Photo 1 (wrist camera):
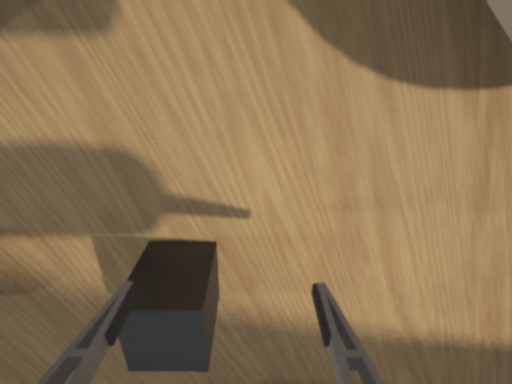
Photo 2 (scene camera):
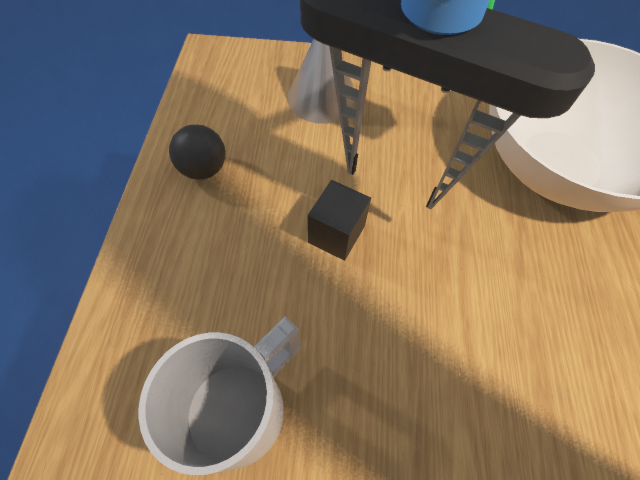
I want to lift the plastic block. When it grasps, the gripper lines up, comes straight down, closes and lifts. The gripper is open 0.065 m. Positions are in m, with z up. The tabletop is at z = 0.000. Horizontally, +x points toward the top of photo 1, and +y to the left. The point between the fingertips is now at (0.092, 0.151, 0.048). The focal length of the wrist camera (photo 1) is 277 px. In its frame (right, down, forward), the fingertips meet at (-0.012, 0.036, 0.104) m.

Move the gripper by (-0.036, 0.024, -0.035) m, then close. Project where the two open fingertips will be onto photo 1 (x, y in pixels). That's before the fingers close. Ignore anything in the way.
(130, 288) and (249, 288)

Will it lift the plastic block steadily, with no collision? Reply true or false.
true
